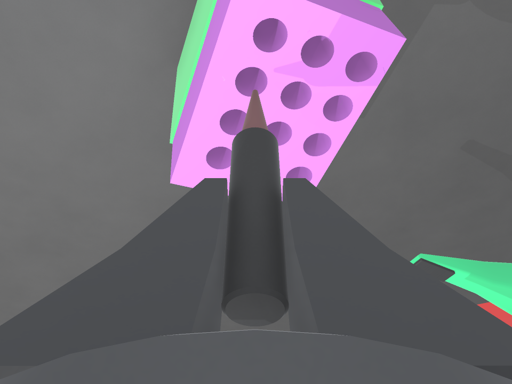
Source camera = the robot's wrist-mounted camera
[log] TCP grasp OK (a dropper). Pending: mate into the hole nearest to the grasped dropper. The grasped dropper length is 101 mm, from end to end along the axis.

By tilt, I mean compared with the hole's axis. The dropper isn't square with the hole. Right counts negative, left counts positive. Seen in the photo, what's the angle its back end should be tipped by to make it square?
-6°
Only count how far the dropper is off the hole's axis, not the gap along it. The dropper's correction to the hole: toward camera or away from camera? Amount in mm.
Away from camera, 5 mm.
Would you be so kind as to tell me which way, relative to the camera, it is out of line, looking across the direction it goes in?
Toward the camera
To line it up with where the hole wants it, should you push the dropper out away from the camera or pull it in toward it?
Push out
